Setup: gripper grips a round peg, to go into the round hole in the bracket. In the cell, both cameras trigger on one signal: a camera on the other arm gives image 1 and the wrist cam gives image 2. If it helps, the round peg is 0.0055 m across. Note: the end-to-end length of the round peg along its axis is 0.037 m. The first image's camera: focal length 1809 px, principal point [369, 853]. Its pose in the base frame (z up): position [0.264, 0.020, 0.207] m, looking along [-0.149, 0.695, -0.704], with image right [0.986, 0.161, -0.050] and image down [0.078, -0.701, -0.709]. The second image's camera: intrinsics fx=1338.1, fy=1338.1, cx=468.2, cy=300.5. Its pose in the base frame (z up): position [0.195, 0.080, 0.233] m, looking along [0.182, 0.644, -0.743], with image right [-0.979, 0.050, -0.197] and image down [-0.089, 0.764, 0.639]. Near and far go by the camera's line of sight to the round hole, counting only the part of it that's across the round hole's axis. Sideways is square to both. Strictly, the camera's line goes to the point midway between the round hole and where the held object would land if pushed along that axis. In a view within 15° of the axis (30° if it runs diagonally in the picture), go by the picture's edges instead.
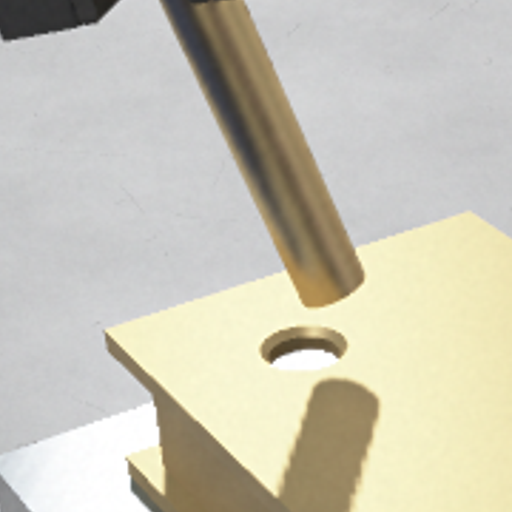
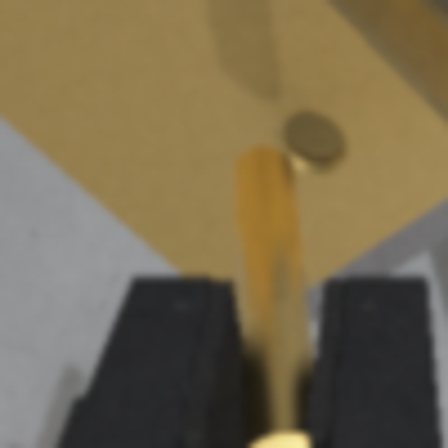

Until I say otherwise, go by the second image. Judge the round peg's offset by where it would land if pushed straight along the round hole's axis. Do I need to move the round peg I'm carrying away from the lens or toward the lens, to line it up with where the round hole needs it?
I need to move it toward the lens.
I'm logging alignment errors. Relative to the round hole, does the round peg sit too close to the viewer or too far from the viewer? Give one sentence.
It sits too far from the viewer.
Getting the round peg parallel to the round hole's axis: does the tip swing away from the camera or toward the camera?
Toward
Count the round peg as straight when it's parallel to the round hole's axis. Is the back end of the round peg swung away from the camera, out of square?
No
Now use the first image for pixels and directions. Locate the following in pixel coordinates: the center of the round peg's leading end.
[333, 288]
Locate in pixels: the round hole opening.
[303, 347]
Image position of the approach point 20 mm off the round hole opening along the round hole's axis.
[283, 99]
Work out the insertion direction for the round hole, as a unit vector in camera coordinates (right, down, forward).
[0.05, 0.71, 0.70]
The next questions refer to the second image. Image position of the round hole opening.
[310, 142]
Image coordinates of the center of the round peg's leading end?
[264, 171]
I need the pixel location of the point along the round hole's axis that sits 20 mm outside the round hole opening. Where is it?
[241, 276]
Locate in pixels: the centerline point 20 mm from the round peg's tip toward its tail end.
[274, 310]
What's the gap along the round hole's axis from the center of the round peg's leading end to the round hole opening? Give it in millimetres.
5 mm
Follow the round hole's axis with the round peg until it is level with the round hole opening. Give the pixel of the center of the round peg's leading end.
[281, 140]
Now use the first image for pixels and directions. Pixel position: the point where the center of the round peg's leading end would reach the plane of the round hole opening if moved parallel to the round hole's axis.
[337, 348]
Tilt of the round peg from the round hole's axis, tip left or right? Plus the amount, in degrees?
Right, 20°
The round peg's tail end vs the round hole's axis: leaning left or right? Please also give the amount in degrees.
Left, 20°
